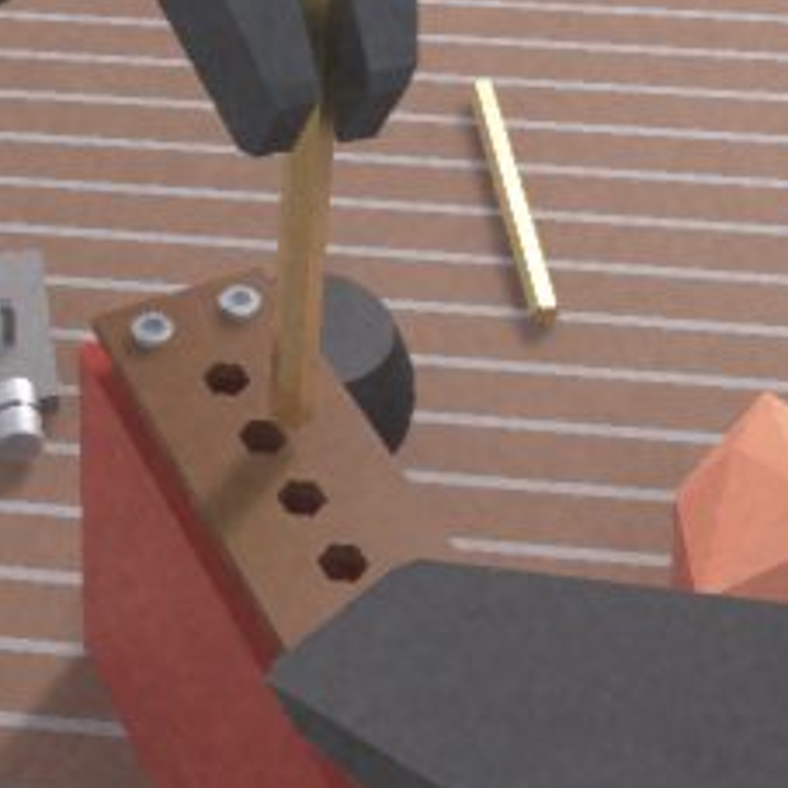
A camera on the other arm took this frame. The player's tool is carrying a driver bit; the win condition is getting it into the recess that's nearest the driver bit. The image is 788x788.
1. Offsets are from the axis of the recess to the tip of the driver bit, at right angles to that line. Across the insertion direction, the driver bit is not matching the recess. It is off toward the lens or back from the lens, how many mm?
Back from the lens, 1 mm.
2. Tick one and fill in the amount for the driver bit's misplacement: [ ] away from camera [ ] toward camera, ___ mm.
Away from camera, 1 mm
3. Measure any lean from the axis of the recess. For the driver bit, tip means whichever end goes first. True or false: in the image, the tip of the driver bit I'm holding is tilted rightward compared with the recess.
True
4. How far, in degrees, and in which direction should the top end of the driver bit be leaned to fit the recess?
2° to the right
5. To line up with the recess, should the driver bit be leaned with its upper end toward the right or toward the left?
Its upper end should be leaned toward the right.
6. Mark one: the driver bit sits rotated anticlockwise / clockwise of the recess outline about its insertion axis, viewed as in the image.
clockwise
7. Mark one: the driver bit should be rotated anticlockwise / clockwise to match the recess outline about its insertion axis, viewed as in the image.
anticlockwise
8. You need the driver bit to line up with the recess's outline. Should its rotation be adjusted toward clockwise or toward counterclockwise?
It should be adjusted toward counterclockwise.
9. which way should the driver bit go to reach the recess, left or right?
left
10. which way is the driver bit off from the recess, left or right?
right
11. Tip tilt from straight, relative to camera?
10° toward the camera.
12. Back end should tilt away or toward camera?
toward
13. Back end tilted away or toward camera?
away
